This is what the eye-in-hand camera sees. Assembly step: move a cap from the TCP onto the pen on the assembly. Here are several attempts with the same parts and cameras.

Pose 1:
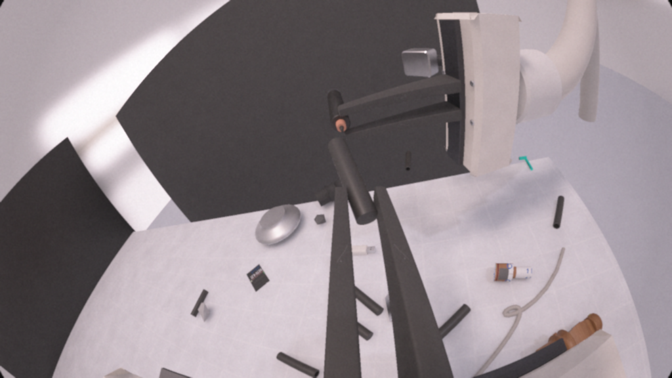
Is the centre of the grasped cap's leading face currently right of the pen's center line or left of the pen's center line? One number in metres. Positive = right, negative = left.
-0.0055
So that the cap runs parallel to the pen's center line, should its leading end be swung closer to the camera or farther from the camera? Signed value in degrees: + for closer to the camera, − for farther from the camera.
-16.5
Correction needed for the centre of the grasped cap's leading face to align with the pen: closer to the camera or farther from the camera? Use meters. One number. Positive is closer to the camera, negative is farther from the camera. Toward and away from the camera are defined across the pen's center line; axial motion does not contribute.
0.0004
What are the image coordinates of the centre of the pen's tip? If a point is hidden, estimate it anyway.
[342, 130]

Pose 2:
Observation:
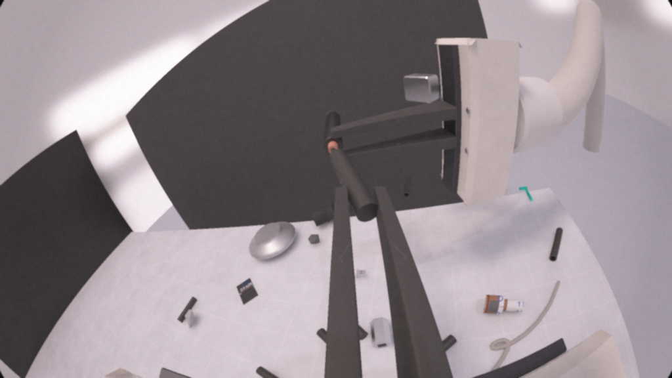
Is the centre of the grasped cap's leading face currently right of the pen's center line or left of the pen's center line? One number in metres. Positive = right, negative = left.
0.0033
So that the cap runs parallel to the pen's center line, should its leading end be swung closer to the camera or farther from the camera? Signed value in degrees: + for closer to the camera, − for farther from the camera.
-5.3
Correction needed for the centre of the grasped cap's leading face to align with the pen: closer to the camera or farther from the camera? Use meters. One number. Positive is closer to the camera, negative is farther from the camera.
-0.0022
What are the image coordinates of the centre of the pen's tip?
[333, 152]
